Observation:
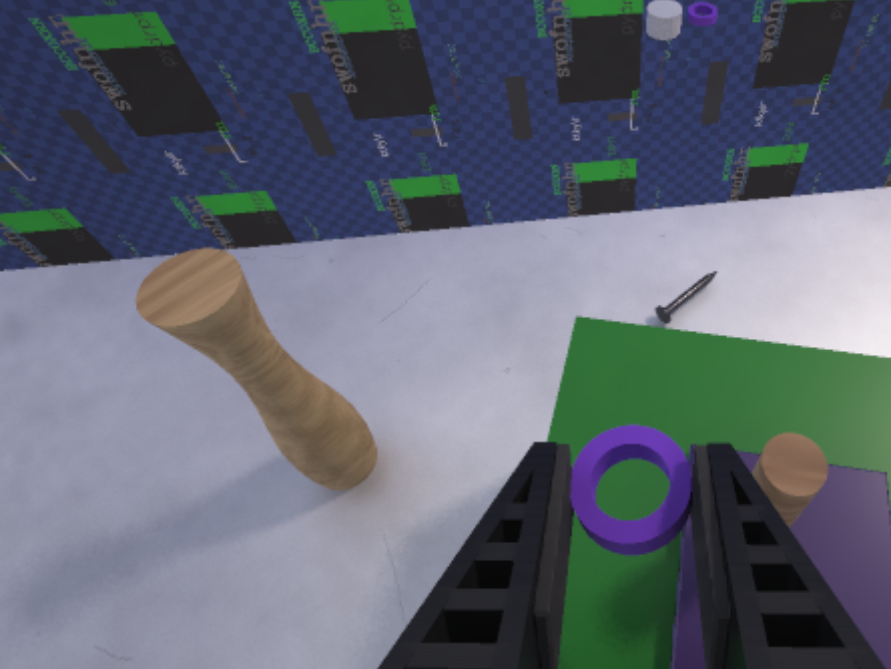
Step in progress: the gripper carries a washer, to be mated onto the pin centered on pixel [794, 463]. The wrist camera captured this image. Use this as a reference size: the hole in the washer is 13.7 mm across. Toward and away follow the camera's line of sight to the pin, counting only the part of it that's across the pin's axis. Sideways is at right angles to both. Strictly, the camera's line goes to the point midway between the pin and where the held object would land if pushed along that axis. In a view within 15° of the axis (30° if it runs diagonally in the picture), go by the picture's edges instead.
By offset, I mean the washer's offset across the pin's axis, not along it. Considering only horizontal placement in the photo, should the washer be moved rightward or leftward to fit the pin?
It should be moved rightward.
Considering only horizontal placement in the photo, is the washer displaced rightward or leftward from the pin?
It's displaced leftward.
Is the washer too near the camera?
Yes
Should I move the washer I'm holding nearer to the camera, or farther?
I should move it farther.
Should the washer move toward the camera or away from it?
away
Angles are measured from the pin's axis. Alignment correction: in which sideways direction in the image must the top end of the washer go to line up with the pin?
Right
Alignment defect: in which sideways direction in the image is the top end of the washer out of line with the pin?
Left
